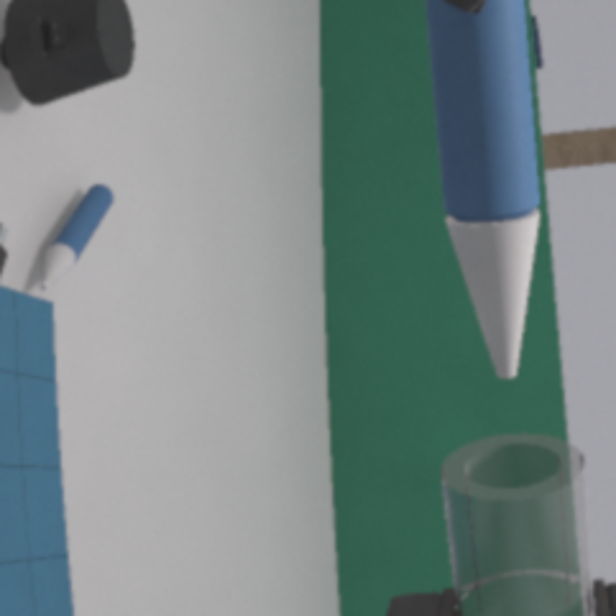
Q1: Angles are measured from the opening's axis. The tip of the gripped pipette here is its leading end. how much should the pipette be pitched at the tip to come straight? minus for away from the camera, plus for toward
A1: -3.8°

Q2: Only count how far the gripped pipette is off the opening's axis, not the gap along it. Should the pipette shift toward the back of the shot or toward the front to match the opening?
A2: Toward the front

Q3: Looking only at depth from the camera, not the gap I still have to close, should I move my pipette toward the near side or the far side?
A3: Toward the near side.
